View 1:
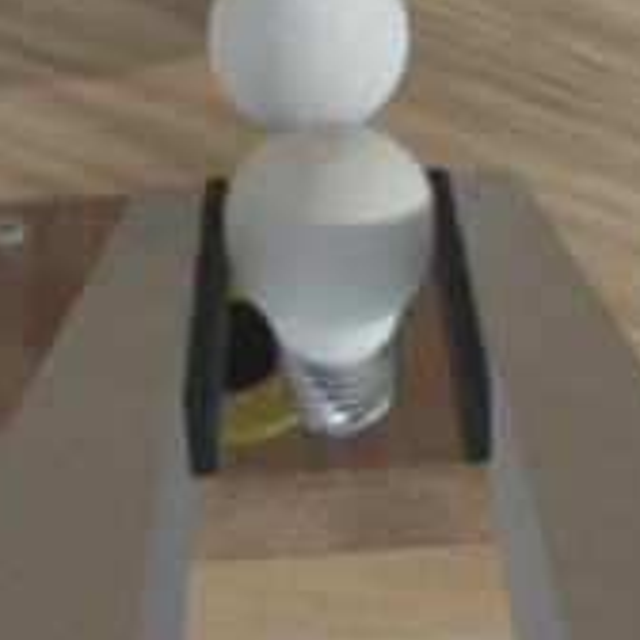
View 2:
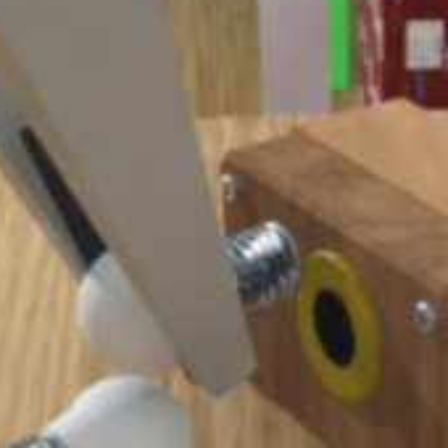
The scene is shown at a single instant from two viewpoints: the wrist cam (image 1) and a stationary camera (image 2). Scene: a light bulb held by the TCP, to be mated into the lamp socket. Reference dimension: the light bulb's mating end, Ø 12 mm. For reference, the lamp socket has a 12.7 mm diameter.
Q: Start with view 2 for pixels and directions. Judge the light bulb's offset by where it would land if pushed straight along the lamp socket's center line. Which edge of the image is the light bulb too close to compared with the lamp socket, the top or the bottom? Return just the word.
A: top
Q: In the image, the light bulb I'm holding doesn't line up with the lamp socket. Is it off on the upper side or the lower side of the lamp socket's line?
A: upper
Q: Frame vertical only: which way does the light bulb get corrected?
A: Toward the bottom
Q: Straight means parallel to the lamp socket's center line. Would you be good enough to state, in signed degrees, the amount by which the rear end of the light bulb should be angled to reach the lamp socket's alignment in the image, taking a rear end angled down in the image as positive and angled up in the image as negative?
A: -4°
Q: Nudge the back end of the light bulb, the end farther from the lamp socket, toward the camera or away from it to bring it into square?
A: Away from it
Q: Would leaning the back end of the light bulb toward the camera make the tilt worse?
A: Yes
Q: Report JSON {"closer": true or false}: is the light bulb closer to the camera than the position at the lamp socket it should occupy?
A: {"closer": false}
